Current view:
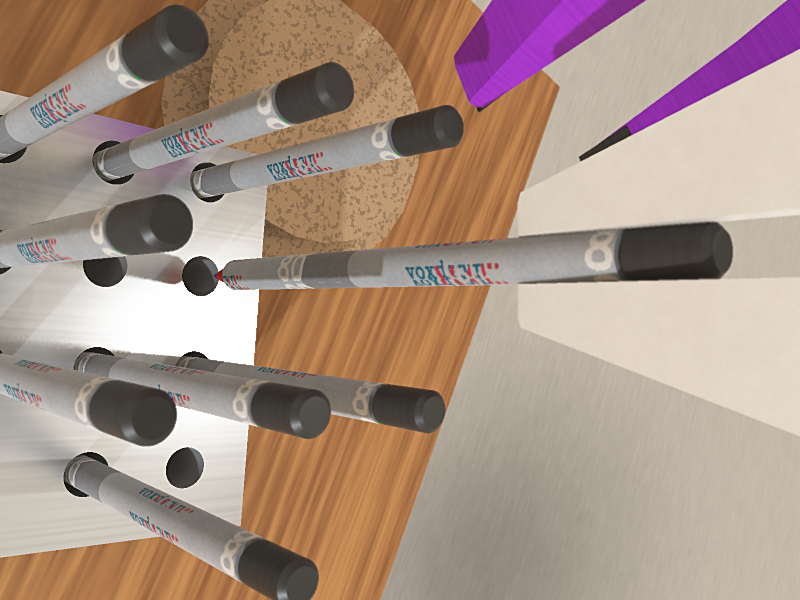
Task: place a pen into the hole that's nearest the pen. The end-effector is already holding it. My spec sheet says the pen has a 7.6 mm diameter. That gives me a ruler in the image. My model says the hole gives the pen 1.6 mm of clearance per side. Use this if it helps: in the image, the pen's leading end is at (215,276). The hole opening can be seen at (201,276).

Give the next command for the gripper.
It's lined up and straight, so push it straight in.
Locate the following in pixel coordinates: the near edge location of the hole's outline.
(182,276)
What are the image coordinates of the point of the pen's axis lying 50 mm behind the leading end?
(329,270)
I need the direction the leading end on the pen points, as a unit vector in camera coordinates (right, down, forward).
[-0.67, 0.00, 0.74]
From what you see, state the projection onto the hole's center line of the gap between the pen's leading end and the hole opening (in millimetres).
6.5 mm
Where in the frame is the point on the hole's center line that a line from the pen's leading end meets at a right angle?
(212,275)
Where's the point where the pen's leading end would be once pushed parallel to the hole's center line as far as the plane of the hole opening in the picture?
(203,276)
